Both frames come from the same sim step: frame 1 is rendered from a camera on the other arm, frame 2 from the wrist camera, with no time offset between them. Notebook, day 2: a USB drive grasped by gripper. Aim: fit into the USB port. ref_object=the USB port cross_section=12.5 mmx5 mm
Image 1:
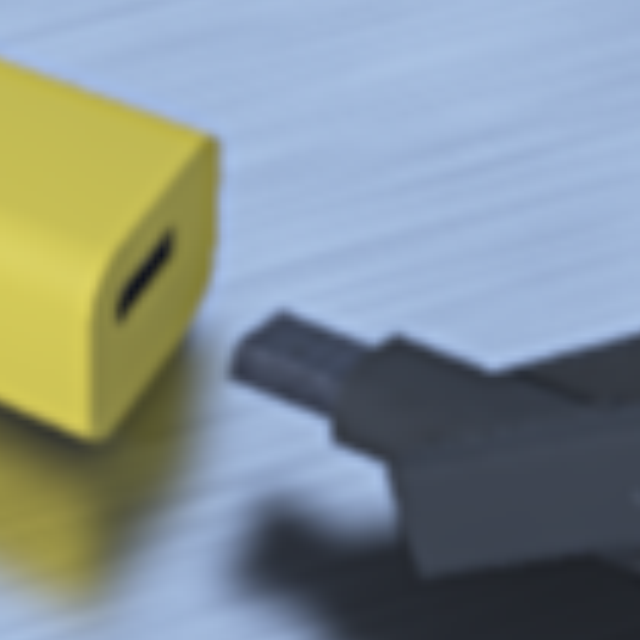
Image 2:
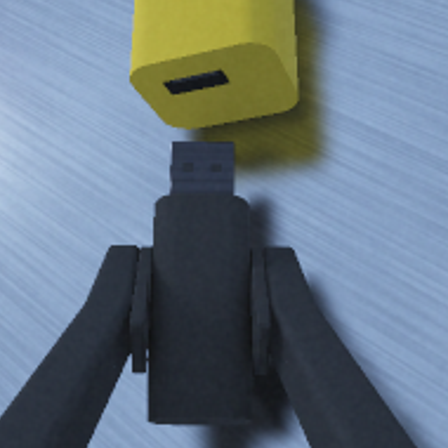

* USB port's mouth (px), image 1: (145, 274)
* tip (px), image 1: (252, 343)
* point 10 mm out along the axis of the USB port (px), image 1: (233, 308)
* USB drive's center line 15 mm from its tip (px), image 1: (390, 398)
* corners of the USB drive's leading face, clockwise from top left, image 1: (233, 339), (280, 306), (271, 346), (224, 380)
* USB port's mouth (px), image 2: (196, 82)
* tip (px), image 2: (202, 146)
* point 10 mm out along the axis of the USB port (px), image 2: (195, 127)
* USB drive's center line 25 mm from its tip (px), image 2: (201, 270)
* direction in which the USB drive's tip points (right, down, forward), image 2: [0.00, -0.90, 0.43]
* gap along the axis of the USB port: 12.3 mm
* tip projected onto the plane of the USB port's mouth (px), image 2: (203, 92)
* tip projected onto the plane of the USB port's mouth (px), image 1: (144, 299)
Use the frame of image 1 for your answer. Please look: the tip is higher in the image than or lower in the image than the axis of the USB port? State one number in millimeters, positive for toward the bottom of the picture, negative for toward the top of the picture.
+2.5
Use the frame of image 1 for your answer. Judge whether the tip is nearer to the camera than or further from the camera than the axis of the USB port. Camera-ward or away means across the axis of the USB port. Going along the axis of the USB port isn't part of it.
further
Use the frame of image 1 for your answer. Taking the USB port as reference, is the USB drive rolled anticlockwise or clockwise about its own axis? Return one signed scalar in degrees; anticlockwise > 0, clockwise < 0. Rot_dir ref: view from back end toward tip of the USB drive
-21.9
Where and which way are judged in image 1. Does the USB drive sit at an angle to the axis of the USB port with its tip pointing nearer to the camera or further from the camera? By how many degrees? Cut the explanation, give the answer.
0.0°
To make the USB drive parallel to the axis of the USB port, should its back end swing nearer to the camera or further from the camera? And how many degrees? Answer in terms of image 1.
0.0°
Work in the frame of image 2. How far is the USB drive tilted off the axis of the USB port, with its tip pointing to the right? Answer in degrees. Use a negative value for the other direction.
0.0
